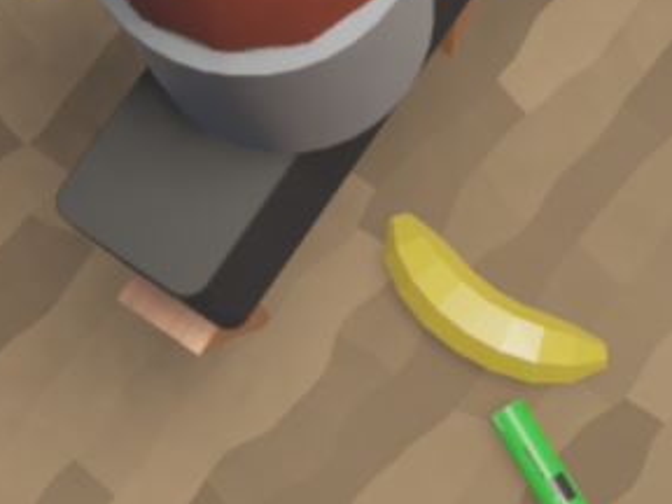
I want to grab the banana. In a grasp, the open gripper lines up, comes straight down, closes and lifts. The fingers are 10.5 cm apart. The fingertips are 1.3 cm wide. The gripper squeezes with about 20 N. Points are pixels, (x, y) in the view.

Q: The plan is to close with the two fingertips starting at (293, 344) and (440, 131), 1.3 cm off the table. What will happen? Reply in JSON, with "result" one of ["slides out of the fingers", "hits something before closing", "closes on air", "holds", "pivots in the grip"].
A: {"result": "closes on air"}
